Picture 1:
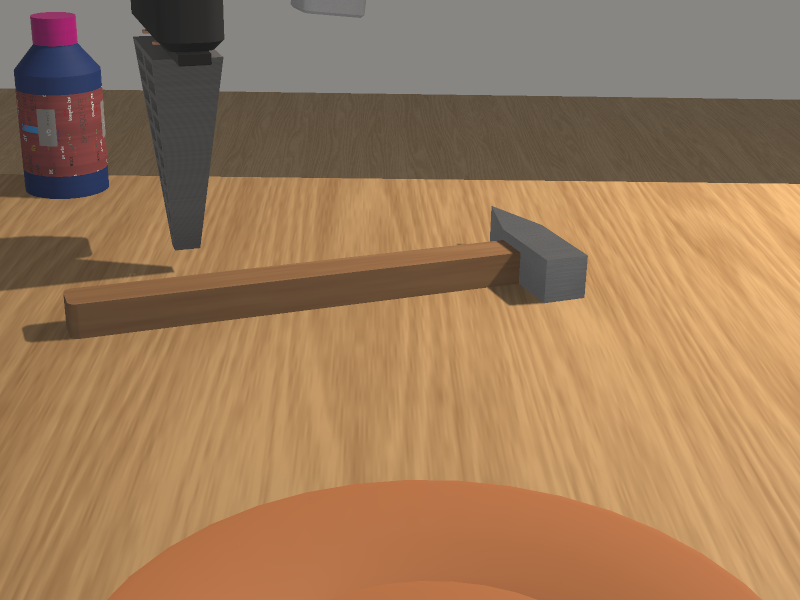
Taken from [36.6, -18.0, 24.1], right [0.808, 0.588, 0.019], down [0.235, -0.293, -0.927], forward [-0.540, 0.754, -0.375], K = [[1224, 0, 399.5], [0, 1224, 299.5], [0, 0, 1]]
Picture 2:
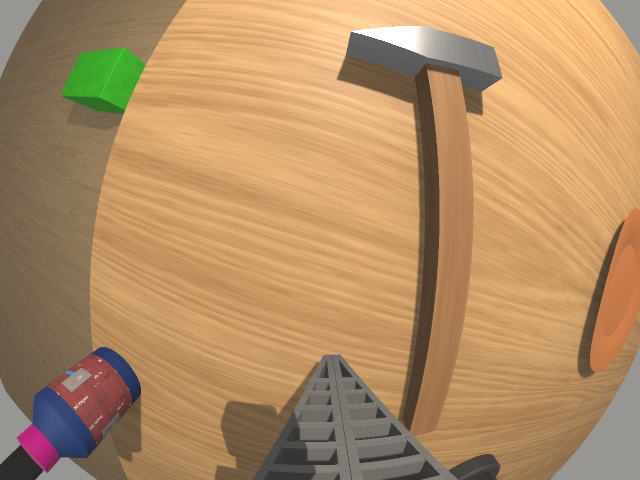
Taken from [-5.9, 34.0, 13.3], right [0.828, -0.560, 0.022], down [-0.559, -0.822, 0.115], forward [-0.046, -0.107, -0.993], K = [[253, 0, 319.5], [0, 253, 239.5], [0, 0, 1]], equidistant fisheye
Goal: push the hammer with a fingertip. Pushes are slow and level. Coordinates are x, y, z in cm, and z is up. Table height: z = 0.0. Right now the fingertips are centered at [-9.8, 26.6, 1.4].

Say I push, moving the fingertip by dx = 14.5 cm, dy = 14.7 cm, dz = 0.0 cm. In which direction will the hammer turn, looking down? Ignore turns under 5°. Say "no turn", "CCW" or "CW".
CW
